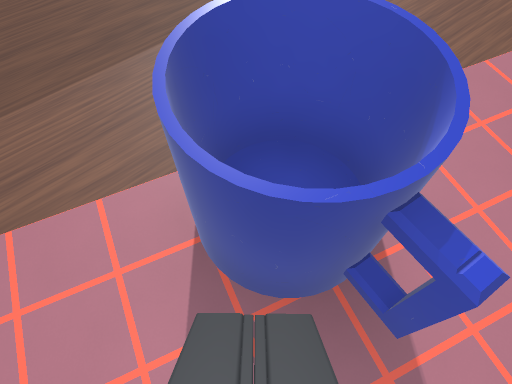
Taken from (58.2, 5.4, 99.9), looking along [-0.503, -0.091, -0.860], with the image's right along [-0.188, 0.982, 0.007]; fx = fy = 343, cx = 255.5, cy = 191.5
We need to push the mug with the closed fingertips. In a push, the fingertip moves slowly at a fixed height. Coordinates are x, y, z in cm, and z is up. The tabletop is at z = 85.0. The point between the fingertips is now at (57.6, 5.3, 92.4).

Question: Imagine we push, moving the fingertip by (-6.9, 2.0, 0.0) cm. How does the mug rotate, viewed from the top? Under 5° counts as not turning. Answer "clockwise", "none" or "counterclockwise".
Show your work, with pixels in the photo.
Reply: The push goes from (253, 360) to (366, 117).
In the photo, it goes mostly up.
The center of mass is at (300, 177). Projected to the push's height, it's at (316, 106).
The push's line passes right of the center of mass.
Pushing up, right of the center of mass, turns it counterclockwise.
Answer: counterclockwise

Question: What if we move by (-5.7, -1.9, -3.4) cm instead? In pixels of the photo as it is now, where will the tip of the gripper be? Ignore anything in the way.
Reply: (232, 190)

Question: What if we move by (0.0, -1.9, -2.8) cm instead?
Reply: (184, 354)

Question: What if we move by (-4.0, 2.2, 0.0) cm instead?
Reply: (372, 204)

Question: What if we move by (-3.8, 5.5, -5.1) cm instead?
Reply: (422, 289)
